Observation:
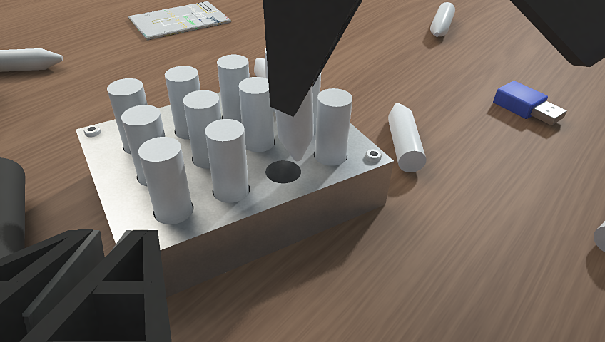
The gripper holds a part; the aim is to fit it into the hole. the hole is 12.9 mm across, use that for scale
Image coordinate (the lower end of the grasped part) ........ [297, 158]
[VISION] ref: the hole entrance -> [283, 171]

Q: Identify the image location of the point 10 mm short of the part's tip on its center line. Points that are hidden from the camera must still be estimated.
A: [296, 136]
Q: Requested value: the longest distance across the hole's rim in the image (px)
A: 36
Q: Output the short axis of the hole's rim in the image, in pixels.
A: 23
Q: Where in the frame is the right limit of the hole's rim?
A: [301, 171]
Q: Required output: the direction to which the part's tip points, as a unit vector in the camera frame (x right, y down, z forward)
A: [0.05, 0.72, 0.69]
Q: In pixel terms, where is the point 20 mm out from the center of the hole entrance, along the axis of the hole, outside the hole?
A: [283, 125]
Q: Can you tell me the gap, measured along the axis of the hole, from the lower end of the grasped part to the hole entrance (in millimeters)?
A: 7.6
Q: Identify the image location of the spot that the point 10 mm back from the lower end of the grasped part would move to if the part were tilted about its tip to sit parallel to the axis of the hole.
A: [298, 135]
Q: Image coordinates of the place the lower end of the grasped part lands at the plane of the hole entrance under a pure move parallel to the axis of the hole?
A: [297, 174]
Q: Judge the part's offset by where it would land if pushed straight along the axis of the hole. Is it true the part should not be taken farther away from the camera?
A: No
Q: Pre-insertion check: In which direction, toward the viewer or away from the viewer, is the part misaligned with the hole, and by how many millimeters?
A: Toward the viewer, 1.8 mm
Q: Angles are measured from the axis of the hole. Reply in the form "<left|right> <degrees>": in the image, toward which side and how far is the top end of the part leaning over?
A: left 4
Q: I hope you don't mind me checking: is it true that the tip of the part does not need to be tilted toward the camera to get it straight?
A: No
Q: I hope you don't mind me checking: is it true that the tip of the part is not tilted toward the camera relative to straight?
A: Yes
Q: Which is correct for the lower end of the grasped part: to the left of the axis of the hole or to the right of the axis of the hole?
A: right
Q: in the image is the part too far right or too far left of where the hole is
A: too far right
